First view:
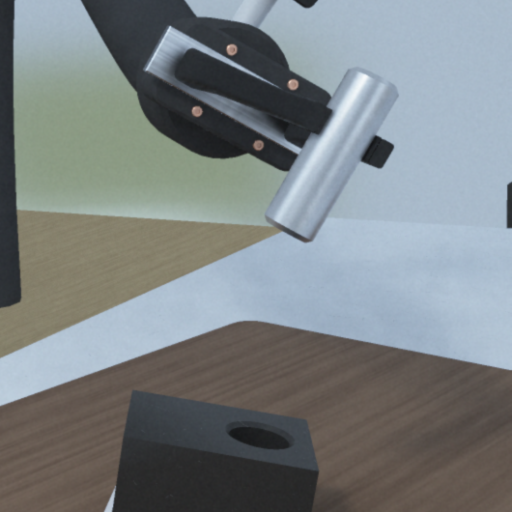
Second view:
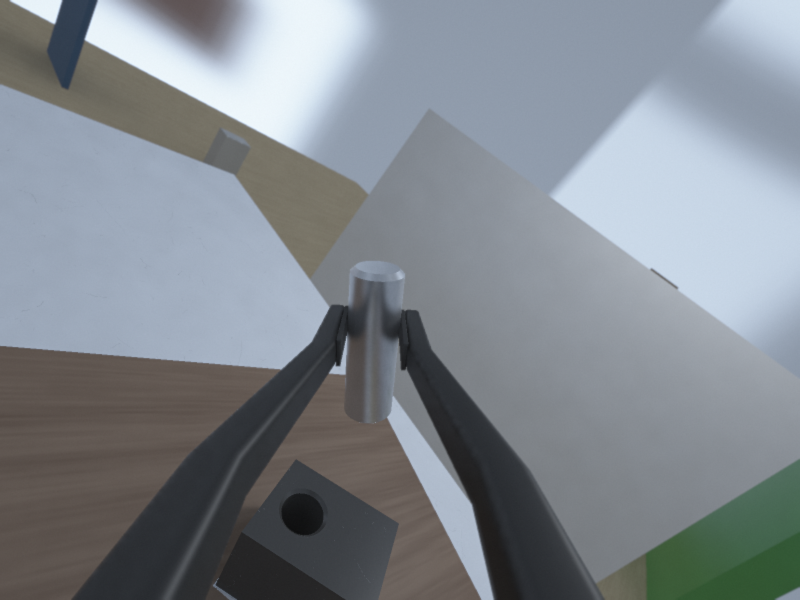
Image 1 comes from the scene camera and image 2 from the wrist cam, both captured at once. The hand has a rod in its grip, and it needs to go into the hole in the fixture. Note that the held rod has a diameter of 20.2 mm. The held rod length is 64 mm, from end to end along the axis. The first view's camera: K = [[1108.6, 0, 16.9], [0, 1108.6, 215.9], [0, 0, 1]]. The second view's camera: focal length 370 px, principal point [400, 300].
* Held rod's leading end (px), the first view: [285, 232]
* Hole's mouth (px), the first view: [259, 434]
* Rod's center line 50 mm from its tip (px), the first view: [356, 112]
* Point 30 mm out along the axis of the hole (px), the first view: [273, 359]
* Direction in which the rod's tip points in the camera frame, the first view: [-0.47, 0.87, 0.14]
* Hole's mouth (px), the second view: [304, 511]
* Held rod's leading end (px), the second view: [367, 410]
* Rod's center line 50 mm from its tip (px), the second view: [375, 303]
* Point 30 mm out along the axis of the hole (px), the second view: [326, 471]
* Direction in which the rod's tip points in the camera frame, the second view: [-0.09, 0.92, 0.37]
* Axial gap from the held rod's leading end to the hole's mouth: 76.7 mm
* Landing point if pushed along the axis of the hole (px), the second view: [302, 524]
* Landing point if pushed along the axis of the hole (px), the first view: [252, 426]
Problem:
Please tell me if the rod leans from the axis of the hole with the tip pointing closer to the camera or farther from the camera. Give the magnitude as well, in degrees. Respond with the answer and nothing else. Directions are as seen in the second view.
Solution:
Farther, 6 degrees
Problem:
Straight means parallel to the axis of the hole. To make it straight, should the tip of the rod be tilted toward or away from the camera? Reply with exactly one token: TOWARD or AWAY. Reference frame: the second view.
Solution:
TOWARD
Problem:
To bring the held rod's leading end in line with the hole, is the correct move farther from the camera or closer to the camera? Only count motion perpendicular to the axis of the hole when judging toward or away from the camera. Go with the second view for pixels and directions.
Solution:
Farther
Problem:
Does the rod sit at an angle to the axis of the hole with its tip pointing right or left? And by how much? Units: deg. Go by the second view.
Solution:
Right, 21 degrees
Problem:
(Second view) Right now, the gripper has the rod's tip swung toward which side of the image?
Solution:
Right
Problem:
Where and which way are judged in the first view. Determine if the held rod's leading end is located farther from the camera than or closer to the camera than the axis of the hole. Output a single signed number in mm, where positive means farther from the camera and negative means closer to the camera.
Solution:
6.7
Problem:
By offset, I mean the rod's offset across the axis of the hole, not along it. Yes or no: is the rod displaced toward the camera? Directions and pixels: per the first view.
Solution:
No
